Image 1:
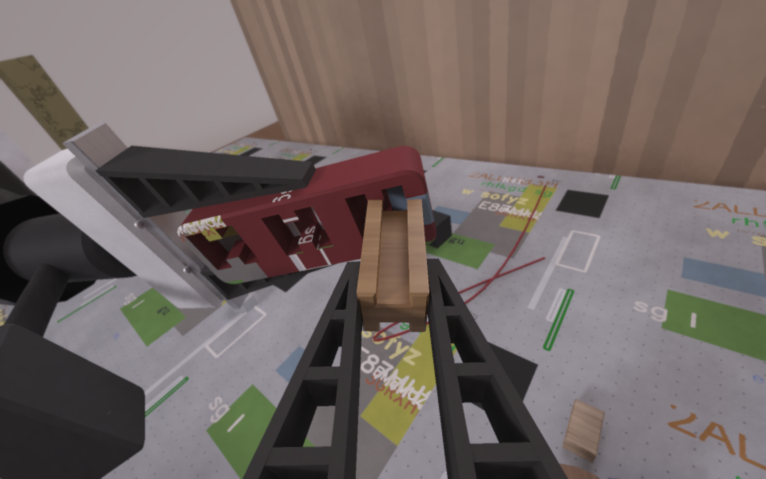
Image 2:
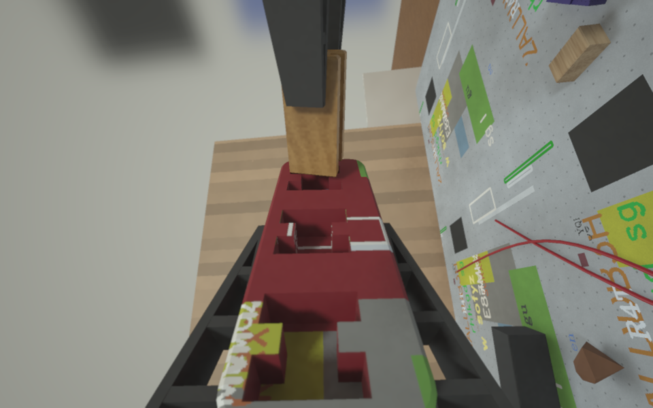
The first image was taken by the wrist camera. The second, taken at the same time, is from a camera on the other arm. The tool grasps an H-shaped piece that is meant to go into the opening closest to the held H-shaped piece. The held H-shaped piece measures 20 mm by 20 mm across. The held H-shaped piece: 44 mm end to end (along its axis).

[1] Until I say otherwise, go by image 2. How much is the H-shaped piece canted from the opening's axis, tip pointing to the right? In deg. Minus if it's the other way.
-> 0.0
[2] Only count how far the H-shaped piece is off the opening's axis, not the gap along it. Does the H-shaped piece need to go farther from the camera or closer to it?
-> Closer to the camera, by 6 mm.
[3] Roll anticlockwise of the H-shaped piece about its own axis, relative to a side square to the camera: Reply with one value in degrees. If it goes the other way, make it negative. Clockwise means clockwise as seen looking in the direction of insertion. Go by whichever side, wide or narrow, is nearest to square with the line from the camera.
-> -13.9
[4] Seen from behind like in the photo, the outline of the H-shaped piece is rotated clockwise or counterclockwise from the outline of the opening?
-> clockwise
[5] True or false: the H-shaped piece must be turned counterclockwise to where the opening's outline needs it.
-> True
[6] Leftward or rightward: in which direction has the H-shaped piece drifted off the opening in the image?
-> Rightward
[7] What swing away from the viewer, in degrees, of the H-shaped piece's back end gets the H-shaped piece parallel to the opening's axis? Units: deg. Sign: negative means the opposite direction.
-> 2.7
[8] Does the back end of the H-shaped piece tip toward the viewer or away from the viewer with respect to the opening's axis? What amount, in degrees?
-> 2.7° toward
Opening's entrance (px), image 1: [380, 214]
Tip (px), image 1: [395, 219]
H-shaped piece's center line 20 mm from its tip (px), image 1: [394, 255]
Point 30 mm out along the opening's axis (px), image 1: [380, 269]
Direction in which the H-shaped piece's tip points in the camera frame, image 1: [0.04, -0.69, 0.72]
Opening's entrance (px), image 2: [315, 176]
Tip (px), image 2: [318, 165]
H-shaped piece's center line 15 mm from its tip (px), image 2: [317, 132]
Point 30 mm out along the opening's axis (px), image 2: [312, 106]
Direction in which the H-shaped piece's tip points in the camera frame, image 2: [0.01, 0.81, 0.59]
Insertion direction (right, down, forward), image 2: [0.01, 0.84, 0.55]
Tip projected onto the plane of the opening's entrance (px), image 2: [318, 171]
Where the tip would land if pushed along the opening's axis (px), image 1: [395, 214]
